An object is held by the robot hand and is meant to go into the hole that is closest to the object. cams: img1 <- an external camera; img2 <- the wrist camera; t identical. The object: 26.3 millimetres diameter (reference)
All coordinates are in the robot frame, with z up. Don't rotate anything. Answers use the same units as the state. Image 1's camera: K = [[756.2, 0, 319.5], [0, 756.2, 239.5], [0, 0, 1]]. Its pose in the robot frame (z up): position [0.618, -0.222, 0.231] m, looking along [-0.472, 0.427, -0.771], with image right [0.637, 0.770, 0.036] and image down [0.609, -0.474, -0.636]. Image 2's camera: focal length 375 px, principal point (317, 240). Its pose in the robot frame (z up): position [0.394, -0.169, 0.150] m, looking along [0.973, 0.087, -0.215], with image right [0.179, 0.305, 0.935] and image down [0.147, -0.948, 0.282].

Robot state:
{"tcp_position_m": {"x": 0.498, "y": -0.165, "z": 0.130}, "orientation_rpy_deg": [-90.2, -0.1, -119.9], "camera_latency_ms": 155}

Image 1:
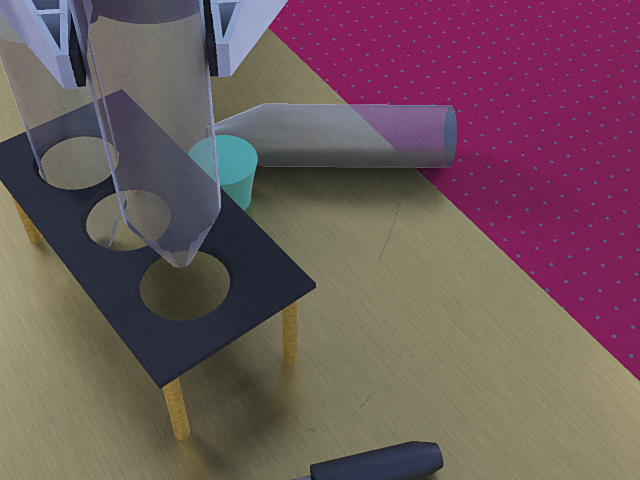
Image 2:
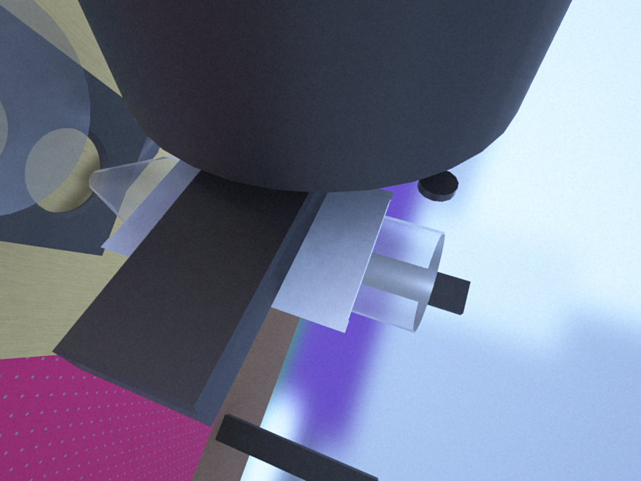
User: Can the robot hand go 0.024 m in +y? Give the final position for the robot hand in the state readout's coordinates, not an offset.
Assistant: {"x": 0.498, "y": -0.141, "z": 0.130}
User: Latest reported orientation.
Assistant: [-90.2, -0.1, -119.9]
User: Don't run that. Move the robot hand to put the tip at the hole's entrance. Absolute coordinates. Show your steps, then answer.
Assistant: Now at {"x": 0.498, "y": -0.165, "z": 0.130}
Move by {"x": 0.000, "y": 0.000, "z": -0.010}
x: 0.498 + 0.000 = 0.498
y: -0.165 + 0.000 = -0.165
z: 0.130 - 0.010 = 0.120
Answer: {"x": 0.498, "y": -0.165, "z": 0.120}
